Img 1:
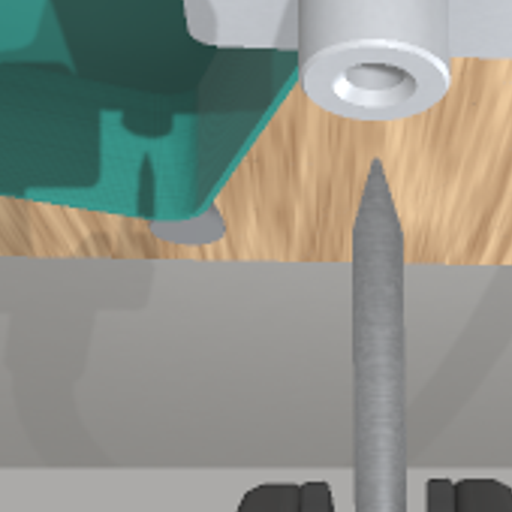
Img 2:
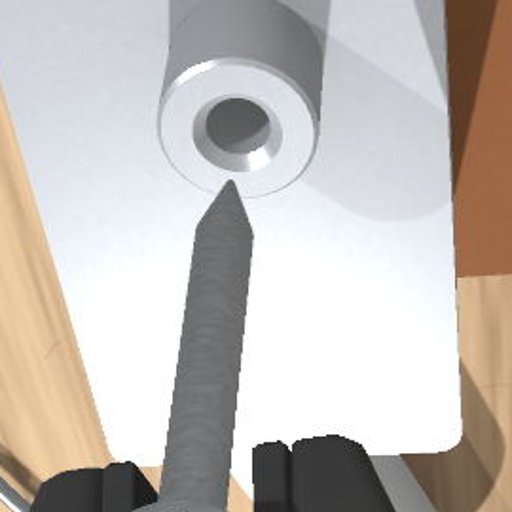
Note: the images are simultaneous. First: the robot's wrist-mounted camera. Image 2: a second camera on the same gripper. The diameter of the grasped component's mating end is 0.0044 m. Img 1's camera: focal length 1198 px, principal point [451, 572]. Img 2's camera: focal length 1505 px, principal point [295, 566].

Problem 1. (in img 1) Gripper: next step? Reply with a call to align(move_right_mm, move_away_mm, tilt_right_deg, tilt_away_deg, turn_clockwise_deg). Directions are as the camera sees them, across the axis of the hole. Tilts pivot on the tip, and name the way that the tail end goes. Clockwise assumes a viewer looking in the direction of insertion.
align(0.0, -0.1, 0, 0, 0)
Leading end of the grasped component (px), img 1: [376, 159]
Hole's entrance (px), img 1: [374, 85]
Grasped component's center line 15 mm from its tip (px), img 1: [378, 325]
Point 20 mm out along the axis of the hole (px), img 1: [378, 304]
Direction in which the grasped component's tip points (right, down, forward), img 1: [-0.02, -0.99, 0.12]
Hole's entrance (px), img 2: [237, 133]
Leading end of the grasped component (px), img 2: [230, 182]
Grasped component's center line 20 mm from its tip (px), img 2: [210, 352]
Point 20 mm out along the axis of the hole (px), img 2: [217, 291]
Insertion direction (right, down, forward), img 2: [0.05, -0.76, 0.64]
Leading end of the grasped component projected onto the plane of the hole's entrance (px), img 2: [236, 133]
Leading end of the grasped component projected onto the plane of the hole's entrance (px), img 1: [375, 86]
